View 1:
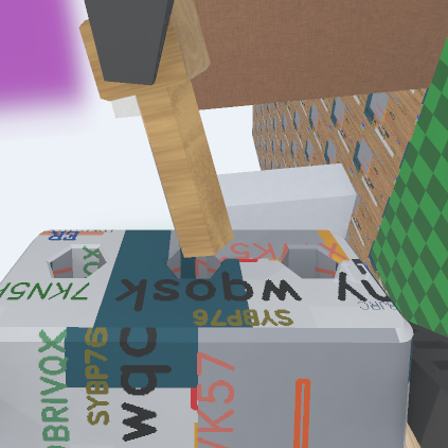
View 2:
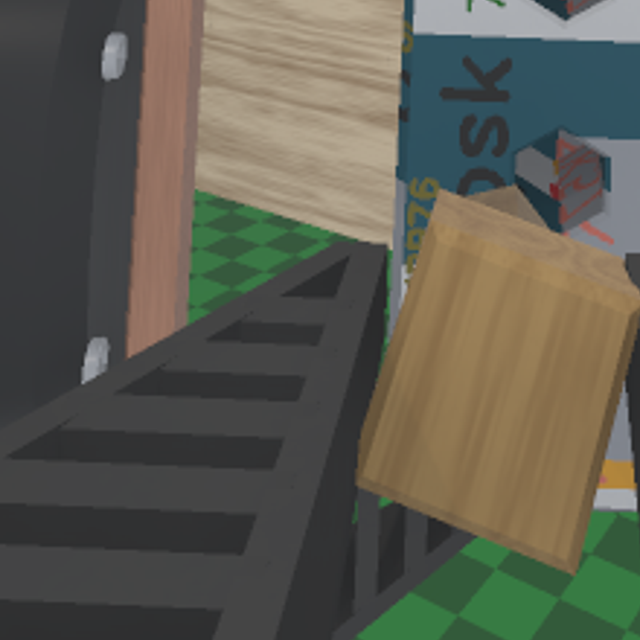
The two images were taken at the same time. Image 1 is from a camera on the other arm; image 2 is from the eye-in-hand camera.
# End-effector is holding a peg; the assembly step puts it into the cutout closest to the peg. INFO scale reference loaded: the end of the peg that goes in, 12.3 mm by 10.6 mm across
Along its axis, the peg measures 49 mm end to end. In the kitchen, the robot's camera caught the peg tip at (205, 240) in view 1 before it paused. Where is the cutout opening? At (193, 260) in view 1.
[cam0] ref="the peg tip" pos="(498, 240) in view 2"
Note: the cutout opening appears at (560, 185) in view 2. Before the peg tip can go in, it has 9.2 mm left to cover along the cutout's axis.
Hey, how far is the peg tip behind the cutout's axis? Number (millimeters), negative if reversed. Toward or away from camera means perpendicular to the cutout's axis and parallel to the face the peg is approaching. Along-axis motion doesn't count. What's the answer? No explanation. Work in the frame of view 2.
+2.1
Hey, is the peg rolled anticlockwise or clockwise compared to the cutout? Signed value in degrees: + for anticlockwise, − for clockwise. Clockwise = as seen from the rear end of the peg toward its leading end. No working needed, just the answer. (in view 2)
-17
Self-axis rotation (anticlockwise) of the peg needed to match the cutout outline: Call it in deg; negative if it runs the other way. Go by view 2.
+17
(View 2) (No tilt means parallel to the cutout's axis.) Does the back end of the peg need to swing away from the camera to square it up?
Yes
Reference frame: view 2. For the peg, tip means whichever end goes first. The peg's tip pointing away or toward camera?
away
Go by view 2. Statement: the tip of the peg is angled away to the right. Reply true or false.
false
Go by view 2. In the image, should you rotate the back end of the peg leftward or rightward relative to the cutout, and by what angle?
Leftward, 2°
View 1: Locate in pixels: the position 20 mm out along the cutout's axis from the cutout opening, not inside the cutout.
(193, 175)
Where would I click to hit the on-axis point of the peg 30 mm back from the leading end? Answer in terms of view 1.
(165, 100)
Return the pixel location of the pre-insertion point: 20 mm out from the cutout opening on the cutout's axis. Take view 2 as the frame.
(566, 273)
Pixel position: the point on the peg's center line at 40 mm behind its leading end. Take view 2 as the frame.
(499, 353)
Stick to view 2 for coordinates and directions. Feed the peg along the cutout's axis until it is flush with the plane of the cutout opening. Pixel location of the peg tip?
(500, 202)
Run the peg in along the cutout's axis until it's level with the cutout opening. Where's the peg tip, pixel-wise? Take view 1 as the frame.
(205, 281)
